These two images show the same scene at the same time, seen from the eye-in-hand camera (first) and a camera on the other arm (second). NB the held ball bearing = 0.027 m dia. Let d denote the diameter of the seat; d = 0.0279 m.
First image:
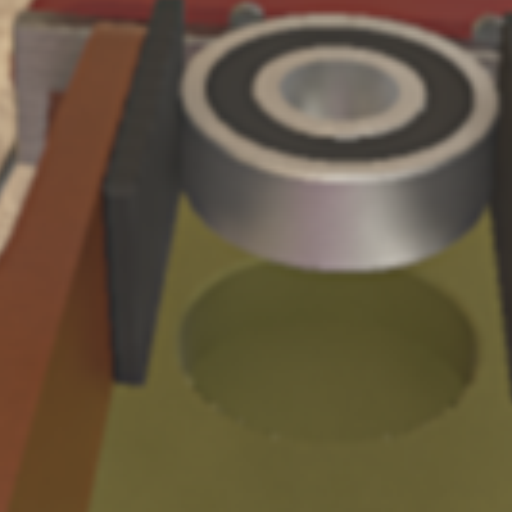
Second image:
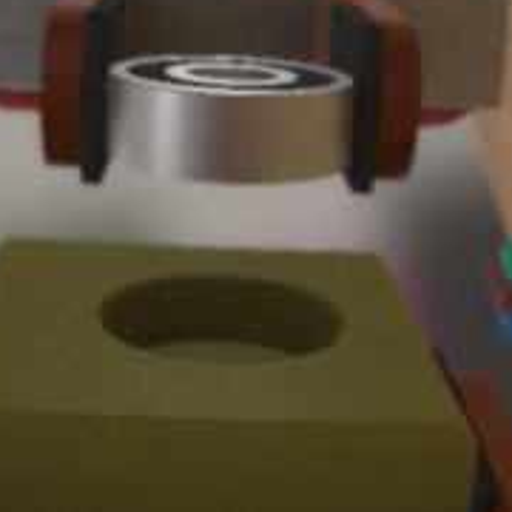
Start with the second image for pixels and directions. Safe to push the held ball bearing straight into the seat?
Yes. It's lined up and straight, so guide it straight in.
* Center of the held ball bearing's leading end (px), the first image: (336, 176)
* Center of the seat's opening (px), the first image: (328, 338)
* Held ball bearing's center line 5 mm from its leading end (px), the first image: (338, 128)
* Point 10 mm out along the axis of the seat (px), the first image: (331, 255)
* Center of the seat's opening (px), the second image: (222, 314)
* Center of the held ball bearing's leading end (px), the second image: (227, 154)
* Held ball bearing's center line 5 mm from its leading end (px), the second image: (229, 109)
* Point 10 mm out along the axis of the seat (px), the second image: (225, 231)
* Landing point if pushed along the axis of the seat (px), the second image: (220, 314)
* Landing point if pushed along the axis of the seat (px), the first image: (330, 338)
